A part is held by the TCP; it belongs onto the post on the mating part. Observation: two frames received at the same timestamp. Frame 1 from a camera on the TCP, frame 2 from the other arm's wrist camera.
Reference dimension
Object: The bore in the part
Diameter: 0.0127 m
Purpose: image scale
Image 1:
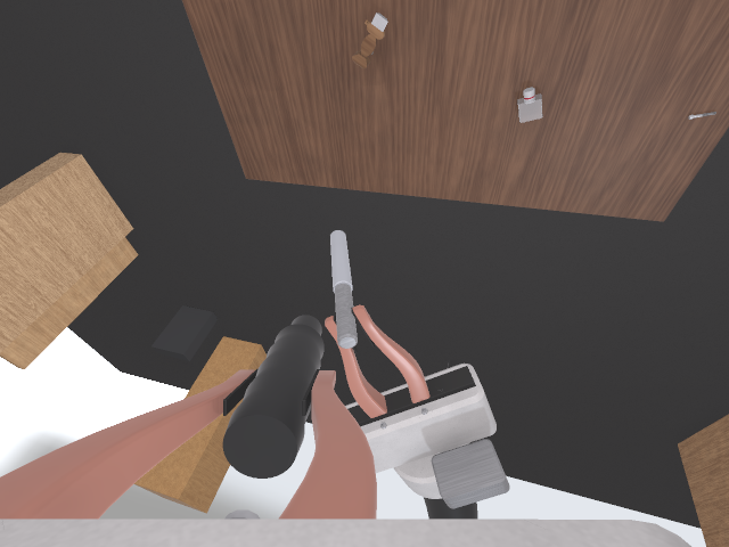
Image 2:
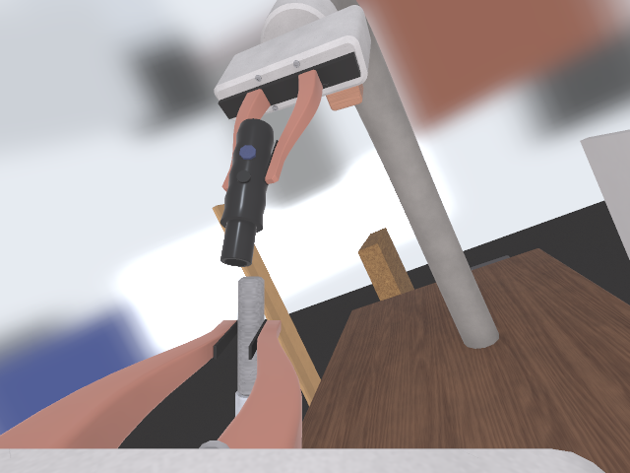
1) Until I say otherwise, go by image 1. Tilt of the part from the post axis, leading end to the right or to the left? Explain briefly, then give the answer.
Leading end at (306, 329)
50 mm back along its center line: (287, 377)
If it were straight, that would be at (302, 410)
The difference has a component of 12.9 px to the left
At about 2.45 px/mm, that's 12.9 / 2.45 = 5.3 mm
Its back end leans asin(5.3 / 50) = 6° that way, so its leading end points to the right
Final answer: Right
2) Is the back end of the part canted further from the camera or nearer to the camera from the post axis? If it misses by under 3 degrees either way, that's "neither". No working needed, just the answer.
Nearer
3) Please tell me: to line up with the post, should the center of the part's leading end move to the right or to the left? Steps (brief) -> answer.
Leading end at (306, 329), post at (347, 342)
Gap along the axis ≈ 5.1 mm
Pushed straight on, it lands at (306, 323)
Its miss has a component of 40.6 px to the left
Scale that way ≈ 1.77 px/mm
Offset = 40.6 / 1.77 = 22.9 mm
Final answer: Right
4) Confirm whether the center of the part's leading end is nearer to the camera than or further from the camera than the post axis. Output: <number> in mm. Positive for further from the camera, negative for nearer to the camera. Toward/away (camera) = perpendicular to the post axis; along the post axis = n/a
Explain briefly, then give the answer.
Image 1: leading end at (306, 329), post at (347, 342)
Image 2: leading end at (236, 262), post at (251, 277)
Let g be the gap along the axis, d the offset away from image 1's camera, and s the offset to the right in image 1
s ≈ -22.9 mm
In image 1 it looks -9.4 mm out along the axis: 0.71 g + 0.7 d + 0.05 s = -9.4
In image 2 it looks 8.2 mm out along the axis: 0.99 g - 0.09 d - 0.07 s = 8.2
Solving: g = 5.1 mm, d = -17.0 mm
Final answer: -17.0
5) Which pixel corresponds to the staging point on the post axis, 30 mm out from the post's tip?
(351, 384)
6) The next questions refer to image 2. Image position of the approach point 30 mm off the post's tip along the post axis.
(251, 212)
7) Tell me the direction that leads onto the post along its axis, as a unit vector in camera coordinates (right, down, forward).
[0.00, 1.00, -0.02]
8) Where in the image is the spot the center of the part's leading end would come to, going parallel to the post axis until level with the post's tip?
(235, 272)
